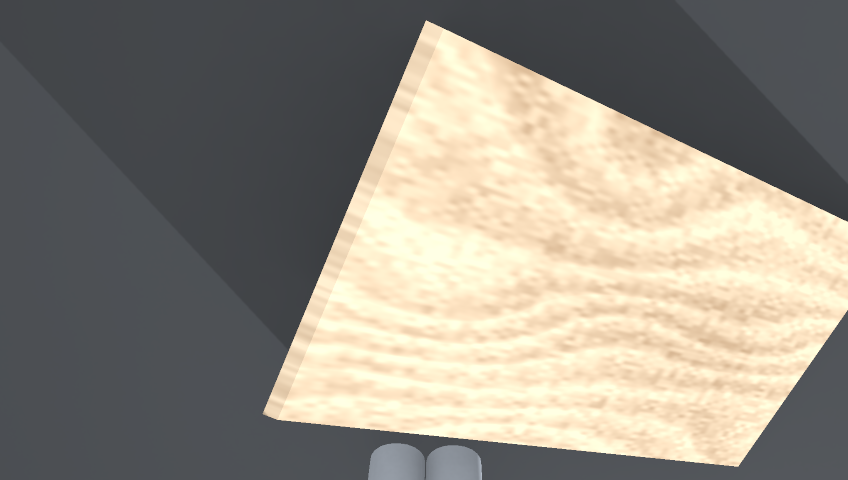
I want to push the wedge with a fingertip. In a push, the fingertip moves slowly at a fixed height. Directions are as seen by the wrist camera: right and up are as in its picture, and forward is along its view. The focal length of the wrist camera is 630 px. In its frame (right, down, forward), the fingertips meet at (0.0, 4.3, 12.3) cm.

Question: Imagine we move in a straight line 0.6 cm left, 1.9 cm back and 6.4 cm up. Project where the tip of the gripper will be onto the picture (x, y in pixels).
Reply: (388, 113)

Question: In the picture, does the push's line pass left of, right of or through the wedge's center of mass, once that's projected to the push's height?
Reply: Left of it

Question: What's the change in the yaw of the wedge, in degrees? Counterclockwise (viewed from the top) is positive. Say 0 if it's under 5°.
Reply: -39
